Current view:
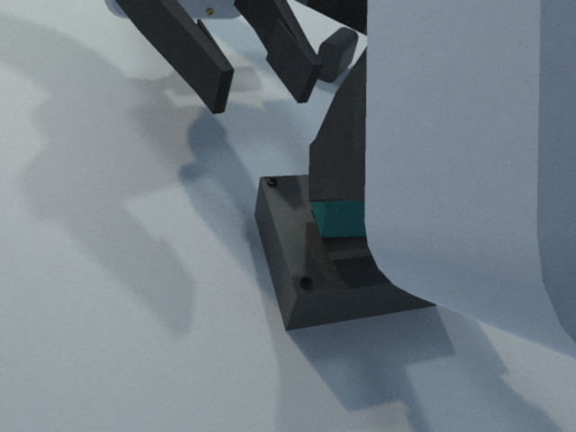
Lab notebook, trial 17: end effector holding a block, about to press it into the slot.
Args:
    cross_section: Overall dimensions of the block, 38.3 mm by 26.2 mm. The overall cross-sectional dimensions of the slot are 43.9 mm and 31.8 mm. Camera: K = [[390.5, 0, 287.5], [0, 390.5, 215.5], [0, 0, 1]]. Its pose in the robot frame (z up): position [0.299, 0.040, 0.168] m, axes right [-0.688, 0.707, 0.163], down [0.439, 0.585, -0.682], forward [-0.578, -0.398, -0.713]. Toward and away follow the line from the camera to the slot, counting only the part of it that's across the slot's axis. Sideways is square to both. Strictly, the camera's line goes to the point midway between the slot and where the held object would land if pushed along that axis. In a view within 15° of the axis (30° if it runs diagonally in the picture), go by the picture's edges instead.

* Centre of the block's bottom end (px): (353, 216)
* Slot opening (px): (361, 229)
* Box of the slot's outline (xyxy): [310, 204, 413, 260]
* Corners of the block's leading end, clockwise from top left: (309, 199), (382, 199), (401, 235), (320, 237)
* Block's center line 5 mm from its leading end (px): (356, 209)
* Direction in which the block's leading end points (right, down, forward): [-0.12, 0.74, 0.66]
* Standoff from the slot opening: 10 mm
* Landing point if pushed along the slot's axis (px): (347, 230)
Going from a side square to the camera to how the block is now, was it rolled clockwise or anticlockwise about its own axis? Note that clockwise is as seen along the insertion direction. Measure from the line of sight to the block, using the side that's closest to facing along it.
Anticlockwise
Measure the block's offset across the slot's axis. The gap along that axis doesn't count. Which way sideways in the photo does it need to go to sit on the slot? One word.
right
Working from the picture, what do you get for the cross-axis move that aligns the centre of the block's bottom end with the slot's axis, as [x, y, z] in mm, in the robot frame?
[-6.2, 3.9, 0.0]
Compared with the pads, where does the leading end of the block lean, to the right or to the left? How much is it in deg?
Right, 2°
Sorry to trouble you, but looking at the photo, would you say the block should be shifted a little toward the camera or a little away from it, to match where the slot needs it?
away
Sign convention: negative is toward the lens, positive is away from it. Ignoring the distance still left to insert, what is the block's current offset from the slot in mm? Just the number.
-4
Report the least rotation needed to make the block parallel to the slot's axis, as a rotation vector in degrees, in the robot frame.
[-5, 2, 0]
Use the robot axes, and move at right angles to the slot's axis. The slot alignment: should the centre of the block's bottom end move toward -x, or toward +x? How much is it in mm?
-x, 6 mm
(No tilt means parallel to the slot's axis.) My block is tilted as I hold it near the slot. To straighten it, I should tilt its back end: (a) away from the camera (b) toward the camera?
b
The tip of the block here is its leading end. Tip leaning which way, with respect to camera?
Toward the camera.
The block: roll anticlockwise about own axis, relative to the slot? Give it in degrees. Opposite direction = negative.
-7
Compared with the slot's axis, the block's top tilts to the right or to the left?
Left
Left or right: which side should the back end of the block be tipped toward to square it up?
Right
